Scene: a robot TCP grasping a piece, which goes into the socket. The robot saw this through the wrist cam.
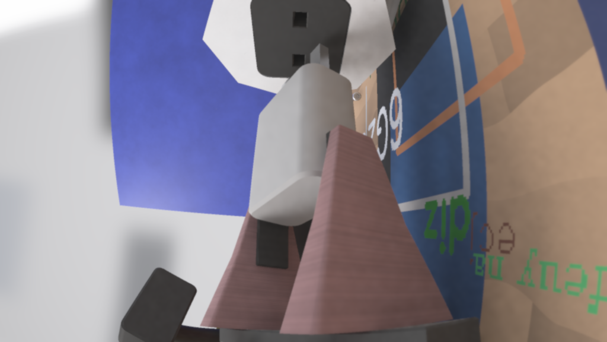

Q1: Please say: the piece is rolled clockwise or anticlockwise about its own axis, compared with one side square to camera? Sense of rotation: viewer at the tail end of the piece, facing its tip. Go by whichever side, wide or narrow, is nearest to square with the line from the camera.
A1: clockwise
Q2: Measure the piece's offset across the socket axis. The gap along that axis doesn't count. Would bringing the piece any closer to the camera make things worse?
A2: No
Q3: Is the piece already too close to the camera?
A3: No
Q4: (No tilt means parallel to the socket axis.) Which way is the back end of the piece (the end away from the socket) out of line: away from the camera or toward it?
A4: Toward it
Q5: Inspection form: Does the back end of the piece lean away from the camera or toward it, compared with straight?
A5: The back end leans 5° toward the camera.
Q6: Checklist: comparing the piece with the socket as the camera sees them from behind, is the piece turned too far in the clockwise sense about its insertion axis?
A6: Yes
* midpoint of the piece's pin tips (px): (303, 67)
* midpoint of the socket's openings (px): (299, 41)
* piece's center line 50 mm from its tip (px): (300, 175)
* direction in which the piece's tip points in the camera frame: [0.02, -0.87, 0.49]
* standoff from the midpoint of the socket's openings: 4.0 mm
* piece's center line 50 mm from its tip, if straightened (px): (296, 180)
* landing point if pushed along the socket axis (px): (303, 60)
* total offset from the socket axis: 10.6 mm
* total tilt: 5 deg
